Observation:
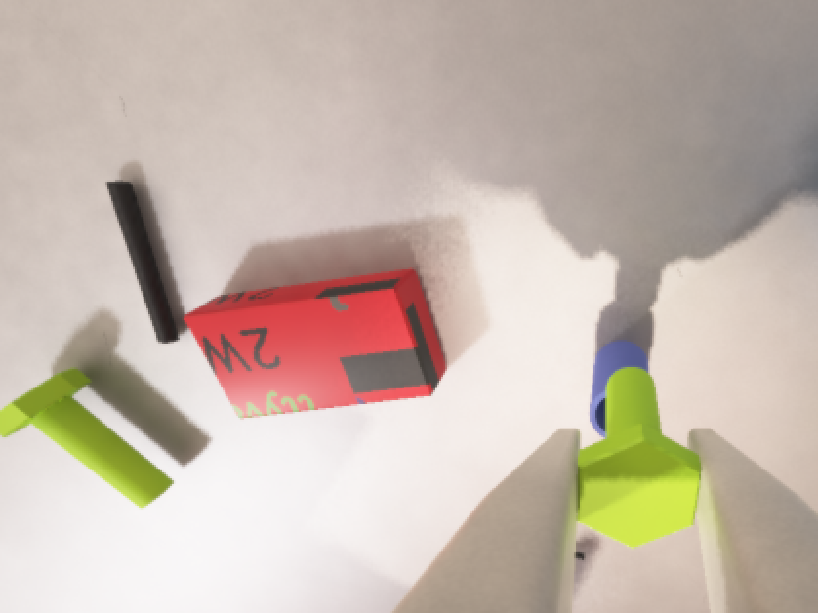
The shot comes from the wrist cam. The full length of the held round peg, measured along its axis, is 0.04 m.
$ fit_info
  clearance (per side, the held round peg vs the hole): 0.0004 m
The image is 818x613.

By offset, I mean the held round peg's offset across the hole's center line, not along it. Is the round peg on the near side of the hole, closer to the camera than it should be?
Yes
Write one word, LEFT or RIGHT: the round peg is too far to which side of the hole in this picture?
RIGHT
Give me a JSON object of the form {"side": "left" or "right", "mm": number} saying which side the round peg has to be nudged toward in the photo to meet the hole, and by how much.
{"side": "left", "mm": 2.4}
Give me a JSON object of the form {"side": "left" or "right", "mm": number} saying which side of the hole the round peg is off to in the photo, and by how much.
{"side": "right", "mm": 2.4}
